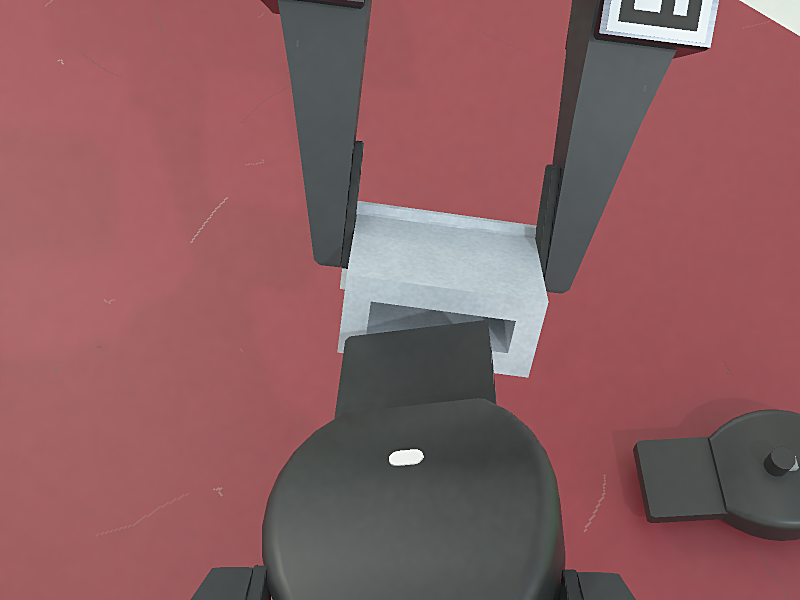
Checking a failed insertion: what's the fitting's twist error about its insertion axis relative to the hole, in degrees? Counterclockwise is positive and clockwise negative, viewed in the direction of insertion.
17.4°

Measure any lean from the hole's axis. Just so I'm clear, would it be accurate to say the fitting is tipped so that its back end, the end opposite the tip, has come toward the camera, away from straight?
No

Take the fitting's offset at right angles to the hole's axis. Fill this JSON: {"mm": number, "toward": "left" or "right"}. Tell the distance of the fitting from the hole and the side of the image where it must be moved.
{"mm": 3.4, "toward": "right"}

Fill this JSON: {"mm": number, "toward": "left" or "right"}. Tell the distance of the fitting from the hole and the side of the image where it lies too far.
{"mm": 3.4, "toward": "left"}
